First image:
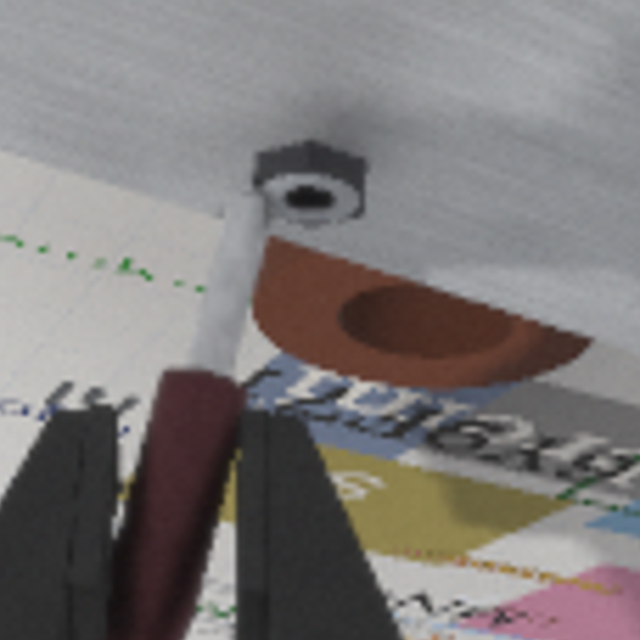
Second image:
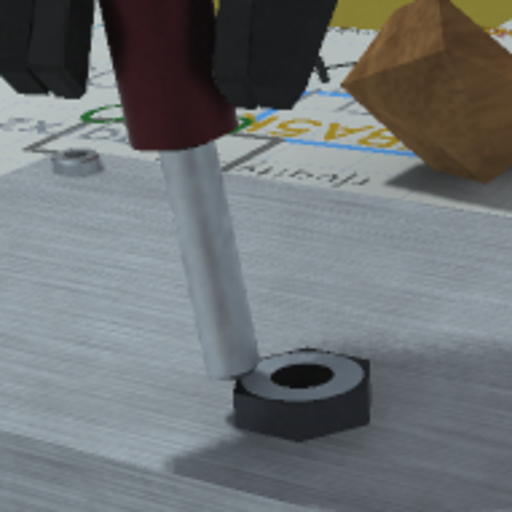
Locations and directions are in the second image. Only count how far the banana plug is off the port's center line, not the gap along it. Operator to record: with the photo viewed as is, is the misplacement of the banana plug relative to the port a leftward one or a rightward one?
Leftward
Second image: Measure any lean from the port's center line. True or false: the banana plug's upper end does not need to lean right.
false
